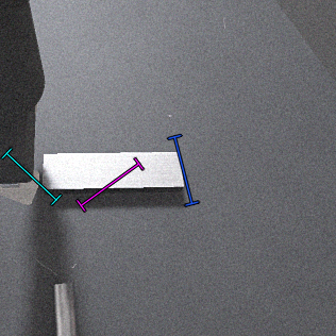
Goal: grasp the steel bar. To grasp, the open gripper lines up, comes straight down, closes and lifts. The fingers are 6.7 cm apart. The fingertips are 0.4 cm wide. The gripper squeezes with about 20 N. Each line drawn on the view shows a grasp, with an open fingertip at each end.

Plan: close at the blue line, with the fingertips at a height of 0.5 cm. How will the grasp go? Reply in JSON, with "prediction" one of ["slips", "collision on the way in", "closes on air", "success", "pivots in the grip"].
{"prediction": "slips"}
